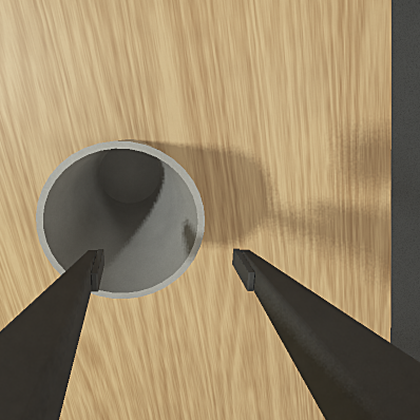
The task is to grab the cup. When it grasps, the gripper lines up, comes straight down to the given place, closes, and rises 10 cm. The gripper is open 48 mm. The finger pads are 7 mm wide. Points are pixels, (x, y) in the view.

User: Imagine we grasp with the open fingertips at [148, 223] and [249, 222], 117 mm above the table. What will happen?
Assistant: The fingers miss it, and close on air.
